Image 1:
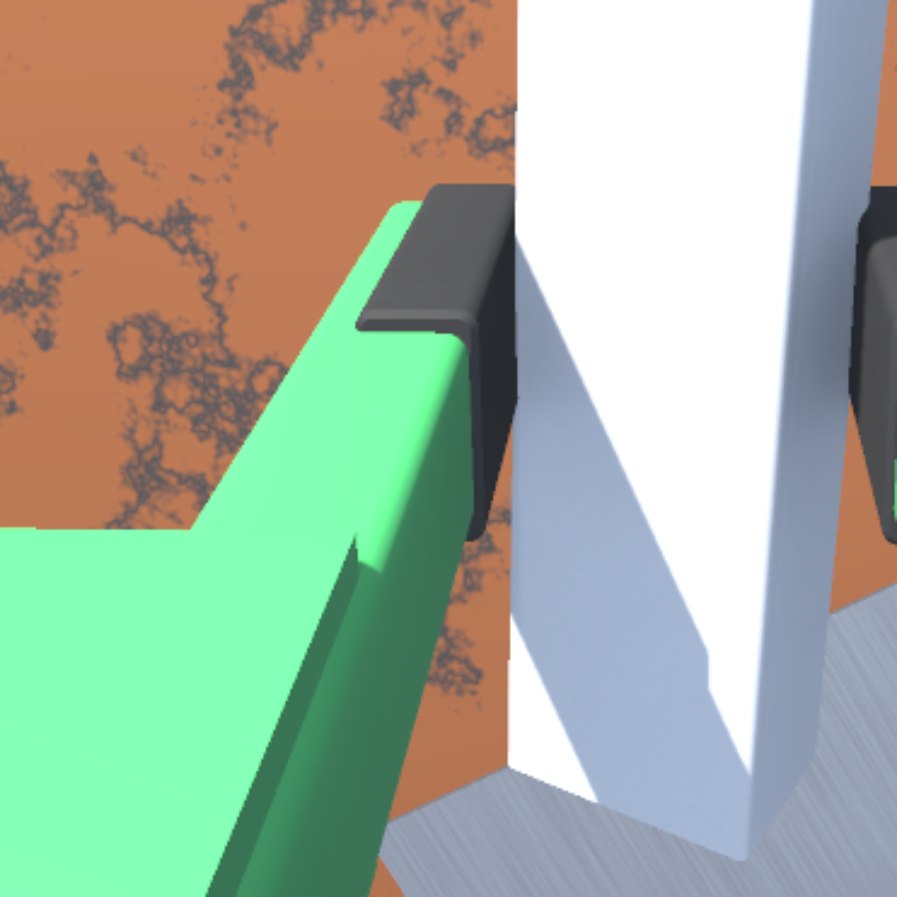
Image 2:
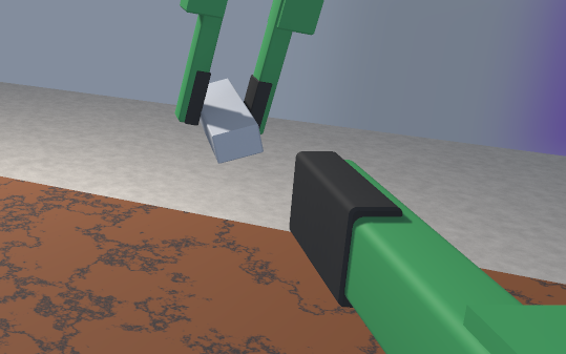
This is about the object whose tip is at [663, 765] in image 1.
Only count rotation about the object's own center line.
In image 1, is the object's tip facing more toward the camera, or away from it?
away
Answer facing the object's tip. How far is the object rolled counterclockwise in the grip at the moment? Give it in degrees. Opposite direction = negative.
27
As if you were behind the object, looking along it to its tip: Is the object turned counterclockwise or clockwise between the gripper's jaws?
clockwise
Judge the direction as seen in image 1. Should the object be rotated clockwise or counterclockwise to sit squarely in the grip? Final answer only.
counterclockwise
